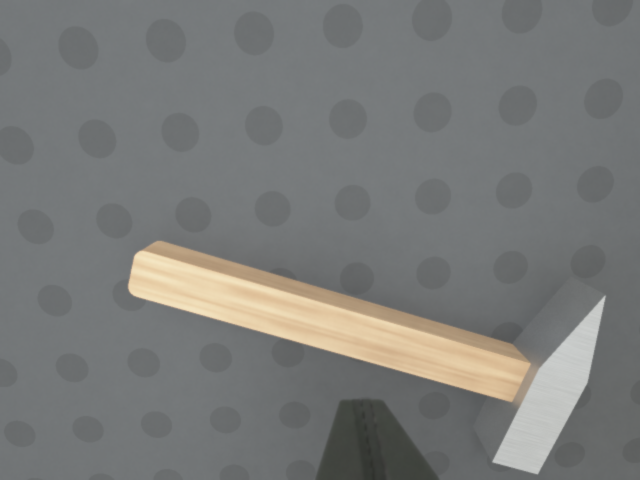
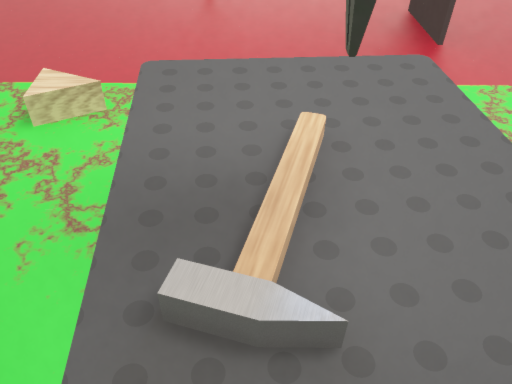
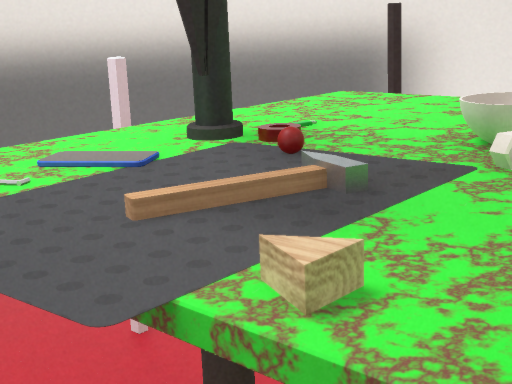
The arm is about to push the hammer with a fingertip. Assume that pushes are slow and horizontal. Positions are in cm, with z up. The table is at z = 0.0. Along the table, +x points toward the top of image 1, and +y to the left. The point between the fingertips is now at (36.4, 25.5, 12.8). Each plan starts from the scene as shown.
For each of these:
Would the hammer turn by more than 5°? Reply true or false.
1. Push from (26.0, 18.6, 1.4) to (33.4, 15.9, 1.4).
true
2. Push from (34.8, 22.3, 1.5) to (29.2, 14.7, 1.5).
true
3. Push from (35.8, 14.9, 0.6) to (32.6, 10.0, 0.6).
true
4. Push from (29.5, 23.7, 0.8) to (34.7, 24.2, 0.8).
true
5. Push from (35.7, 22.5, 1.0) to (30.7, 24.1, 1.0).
true
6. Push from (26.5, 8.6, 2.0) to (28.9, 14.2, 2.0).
false
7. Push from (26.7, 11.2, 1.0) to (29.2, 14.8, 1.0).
false
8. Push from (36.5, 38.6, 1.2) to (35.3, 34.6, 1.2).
false
